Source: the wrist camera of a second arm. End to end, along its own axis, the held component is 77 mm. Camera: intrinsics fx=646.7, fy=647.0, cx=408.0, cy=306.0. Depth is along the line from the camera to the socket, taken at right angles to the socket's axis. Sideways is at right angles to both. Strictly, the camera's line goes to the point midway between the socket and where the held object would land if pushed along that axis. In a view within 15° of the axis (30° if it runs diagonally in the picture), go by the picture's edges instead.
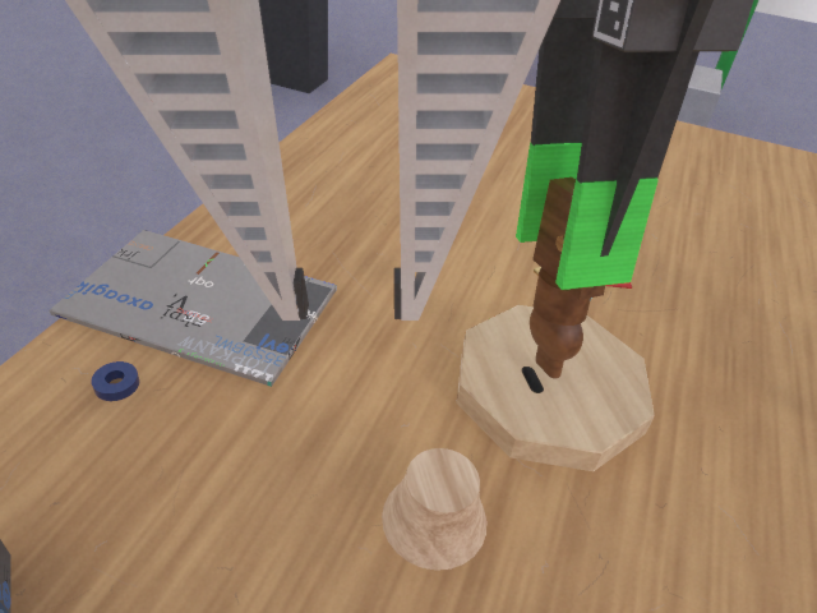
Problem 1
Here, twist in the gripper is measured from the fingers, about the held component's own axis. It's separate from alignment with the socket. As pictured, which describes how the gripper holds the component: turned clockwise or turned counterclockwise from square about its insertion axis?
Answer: It's held turned counterclockwise from square.

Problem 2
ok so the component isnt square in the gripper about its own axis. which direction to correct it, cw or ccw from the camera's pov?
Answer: cw

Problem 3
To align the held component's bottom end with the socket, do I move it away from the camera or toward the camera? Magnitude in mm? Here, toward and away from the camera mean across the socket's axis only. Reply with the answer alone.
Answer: toward, 3.8 mm

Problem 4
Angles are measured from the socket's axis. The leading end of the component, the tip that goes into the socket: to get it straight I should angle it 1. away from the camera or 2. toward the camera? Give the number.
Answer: 1

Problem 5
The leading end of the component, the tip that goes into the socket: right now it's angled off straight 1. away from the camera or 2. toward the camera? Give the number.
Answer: 2

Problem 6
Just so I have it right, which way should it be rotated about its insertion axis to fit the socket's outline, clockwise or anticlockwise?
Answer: Clockwise

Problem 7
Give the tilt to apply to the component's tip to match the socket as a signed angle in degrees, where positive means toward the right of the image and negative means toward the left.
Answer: -5°

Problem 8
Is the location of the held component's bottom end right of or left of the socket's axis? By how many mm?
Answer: right, 4.4 mm

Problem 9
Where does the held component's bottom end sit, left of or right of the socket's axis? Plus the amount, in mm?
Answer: right, 4.4 mm

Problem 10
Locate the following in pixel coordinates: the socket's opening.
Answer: (532, 379)

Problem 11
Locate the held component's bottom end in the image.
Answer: (547, 368)

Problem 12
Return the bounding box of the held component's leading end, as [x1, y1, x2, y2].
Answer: [535, 358, 560, 378]

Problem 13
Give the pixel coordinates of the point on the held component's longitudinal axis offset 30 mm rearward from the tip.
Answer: (560, 306)

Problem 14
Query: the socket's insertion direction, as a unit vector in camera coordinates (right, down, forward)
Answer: [-0.08, 0.75, 0.66]

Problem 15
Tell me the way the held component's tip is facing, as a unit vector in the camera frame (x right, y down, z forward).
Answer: [-0.05, 0.84, 0.54]

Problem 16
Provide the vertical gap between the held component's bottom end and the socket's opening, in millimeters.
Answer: 5.3 mm

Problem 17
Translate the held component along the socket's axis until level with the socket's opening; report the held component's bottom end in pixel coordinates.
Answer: (544, 376)

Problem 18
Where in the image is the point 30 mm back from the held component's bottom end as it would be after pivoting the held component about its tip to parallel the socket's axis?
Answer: (565, 314)
